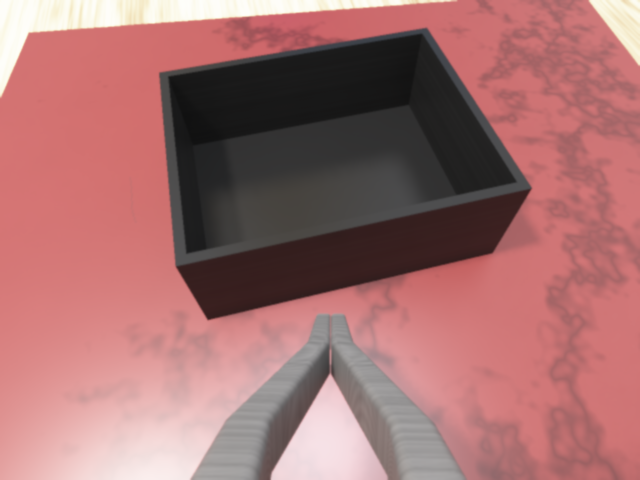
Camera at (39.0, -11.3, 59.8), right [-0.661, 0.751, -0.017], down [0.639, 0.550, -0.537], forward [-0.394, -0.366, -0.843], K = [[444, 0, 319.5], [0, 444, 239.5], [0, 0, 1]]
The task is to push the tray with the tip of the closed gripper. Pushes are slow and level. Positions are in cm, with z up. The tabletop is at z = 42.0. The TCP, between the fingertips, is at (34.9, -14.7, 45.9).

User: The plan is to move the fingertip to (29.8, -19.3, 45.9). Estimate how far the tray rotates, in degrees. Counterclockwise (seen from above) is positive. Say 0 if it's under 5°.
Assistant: 0
